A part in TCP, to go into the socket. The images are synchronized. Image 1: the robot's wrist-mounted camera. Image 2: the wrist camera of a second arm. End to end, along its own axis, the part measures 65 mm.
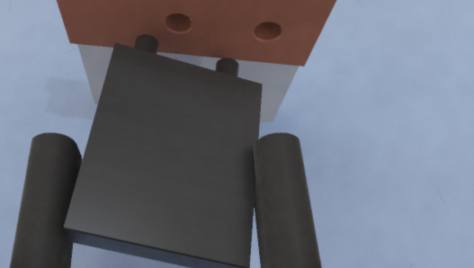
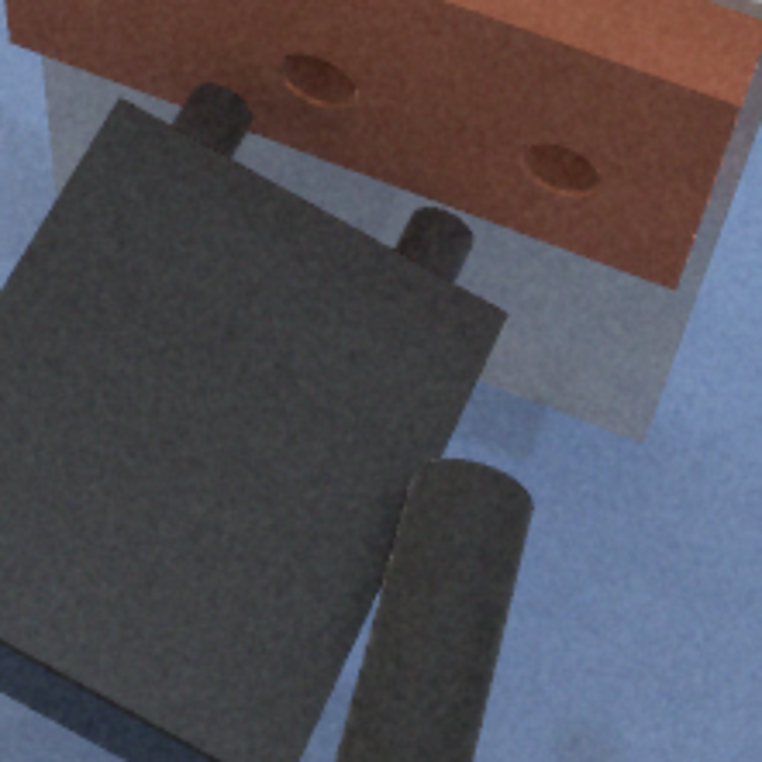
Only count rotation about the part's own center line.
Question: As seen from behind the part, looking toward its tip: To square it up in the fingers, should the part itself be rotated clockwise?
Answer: No

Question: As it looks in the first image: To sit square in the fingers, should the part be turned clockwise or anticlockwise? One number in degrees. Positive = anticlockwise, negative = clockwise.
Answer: 13
